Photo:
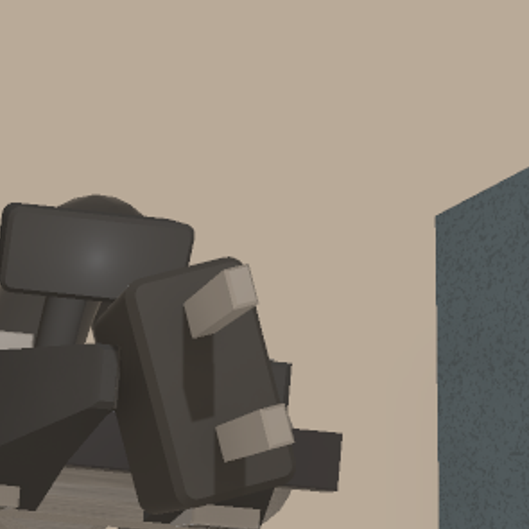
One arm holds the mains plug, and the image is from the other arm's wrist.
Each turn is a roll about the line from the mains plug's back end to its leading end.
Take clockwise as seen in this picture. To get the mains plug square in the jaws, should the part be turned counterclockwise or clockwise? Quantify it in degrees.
clockwise, 20°
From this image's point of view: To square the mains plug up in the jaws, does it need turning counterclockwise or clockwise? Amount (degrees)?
clockwise, 20°
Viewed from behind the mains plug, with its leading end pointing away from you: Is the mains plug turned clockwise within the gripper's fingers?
yes
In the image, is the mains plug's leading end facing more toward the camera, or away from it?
toward
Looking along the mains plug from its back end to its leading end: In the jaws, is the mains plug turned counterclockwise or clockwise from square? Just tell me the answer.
clockwise
